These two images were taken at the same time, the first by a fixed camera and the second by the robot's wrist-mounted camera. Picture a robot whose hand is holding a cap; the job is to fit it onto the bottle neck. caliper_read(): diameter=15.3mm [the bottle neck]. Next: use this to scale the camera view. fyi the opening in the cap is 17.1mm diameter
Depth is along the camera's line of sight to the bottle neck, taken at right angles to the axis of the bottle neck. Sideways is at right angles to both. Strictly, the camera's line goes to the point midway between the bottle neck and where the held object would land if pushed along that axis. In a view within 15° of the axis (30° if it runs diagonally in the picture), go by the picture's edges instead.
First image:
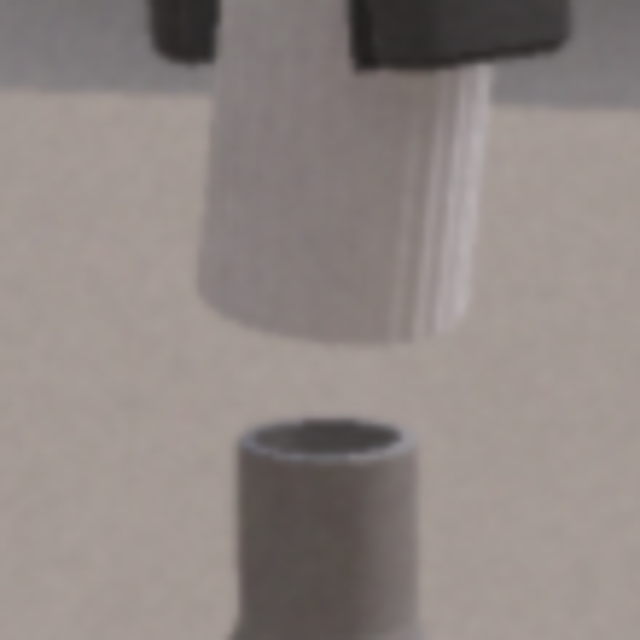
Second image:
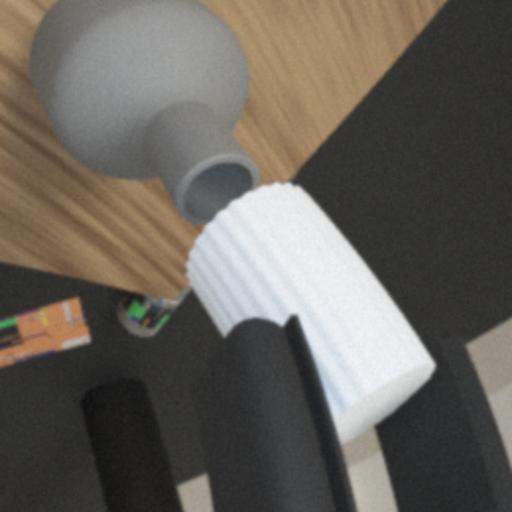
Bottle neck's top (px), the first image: x=327, y=437
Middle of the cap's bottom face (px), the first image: x=331, y=298
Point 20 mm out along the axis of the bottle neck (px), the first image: x=325, y=205
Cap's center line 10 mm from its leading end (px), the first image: x=342, y=185
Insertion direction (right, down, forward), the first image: [-0.02, 0.98, 0.21]
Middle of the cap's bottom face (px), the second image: x=250, y=241
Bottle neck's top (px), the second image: x=219, y=192
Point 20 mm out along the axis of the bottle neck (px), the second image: x=274, y=287
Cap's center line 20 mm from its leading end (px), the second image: x=326, y=351
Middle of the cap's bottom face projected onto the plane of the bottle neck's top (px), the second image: x=218, y=188
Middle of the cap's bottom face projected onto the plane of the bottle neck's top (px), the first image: x=331, y=435
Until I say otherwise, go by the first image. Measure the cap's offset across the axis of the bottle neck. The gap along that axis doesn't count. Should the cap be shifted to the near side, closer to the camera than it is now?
Yes
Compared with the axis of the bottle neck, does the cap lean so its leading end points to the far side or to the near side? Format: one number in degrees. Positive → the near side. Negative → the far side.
-6.9
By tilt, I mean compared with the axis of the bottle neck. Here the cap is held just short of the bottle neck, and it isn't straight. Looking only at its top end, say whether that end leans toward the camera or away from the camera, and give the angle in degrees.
Toward the camera, 6.9°
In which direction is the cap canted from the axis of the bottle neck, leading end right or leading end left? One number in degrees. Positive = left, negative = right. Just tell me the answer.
5.6
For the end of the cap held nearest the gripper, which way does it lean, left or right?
right
